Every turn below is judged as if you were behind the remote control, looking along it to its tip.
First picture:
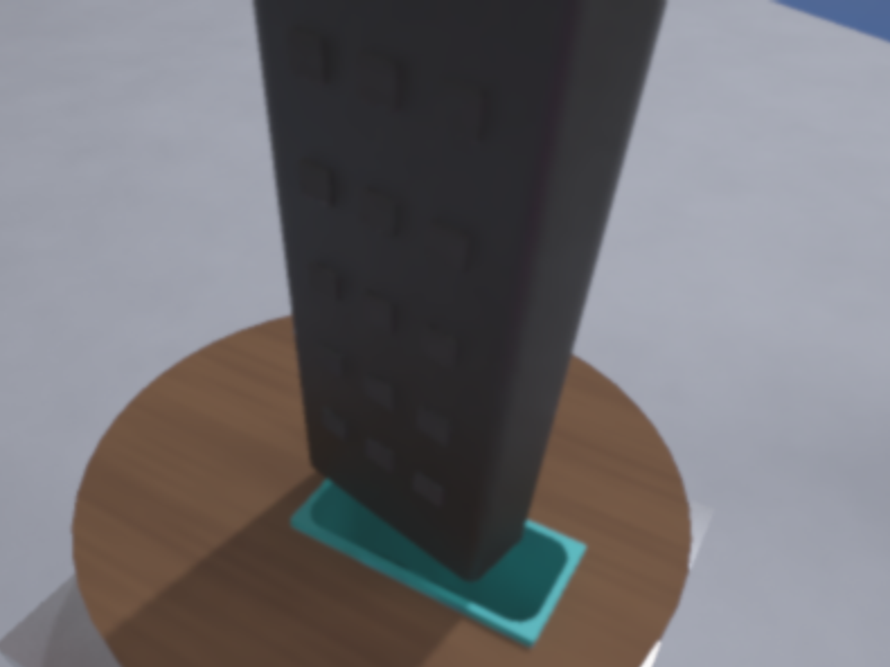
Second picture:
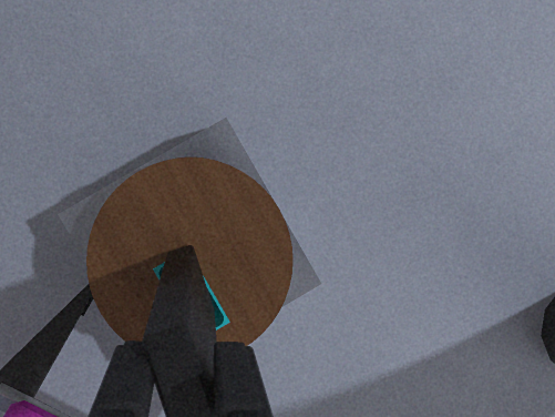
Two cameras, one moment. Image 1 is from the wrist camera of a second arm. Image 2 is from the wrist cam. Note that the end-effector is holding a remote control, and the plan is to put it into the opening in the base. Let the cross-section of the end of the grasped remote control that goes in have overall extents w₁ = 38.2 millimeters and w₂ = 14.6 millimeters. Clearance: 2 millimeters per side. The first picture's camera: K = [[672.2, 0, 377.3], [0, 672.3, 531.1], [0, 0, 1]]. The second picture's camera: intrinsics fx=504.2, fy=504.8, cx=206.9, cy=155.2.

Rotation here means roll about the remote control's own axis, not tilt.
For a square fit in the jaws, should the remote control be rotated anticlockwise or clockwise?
clockwise
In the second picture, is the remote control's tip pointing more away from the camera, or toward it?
away
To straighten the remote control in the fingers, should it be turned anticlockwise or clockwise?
clockwise
